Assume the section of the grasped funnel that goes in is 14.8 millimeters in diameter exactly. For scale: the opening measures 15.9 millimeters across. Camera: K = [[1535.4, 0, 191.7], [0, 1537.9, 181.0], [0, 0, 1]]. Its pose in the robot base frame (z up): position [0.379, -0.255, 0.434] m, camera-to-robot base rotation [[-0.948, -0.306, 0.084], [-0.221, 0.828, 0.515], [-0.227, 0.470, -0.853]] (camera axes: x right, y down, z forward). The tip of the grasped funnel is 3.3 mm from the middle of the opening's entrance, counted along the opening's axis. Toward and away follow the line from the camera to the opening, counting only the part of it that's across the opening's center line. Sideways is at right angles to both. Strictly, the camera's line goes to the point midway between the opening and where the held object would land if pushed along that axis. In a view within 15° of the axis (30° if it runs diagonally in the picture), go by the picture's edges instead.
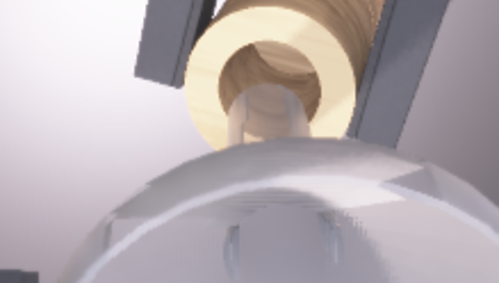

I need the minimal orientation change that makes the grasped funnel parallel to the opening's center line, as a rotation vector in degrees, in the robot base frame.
[-2, 10, 1]
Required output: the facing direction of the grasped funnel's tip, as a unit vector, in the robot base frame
[0.19, 0.17, -0.97]
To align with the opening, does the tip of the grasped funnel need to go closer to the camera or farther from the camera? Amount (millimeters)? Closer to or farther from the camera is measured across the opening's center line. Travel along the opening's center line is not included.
3.4 mm closer
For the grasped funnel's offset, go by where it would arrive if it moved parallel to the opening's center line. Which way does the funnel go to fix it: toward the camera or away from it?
Toward the camera, 3.4 mm.
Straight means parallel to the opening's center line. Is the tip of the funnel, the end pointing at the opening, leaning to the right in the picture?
No
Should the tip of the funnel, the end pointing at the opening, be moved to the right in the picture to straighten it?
Yes
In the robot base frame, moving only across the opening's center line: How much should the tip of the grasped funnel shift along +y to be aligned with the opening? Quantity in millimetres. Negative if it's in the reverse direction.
-3.5
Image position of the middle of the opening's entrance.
(269, 90)
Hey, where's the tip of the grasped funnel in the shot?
(266, 120)
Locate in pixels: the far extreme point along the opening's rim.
(249, 134)
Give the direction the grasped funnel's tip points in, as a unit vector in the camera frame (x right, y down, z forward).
[0.00, -0.37, 0.93]
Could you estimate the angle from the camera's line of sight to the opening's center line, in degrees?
20
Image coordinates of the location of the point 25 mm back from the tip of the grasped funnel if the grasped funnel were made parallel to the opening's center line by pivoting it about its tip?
(240, 180)
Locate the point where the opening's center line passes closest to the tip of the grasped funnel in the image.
(266, 97)
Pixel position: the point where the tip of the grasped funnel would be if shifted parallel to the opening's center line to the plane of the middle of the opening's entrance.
(269, 113)
